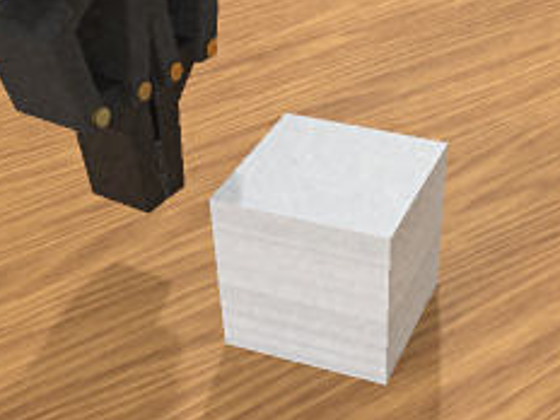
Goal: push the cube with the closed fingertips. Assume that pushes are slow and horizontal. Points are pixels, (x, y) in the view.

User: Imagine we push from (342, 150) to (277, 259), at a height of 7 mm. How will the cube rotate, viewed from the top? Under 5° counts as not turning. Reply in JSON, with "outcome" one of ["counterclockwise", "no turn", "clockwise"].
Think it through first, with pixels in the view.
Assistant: In the view, it goes mostly down.
The center of mass is at (334, 245). Projected to the push's height, it's at (335, 290).
The push's line passes left of the center of mass.
Pushing down, left of the center of mass, turns it counterclockwise.
Answer: {"outcome": "counterclockwise"}
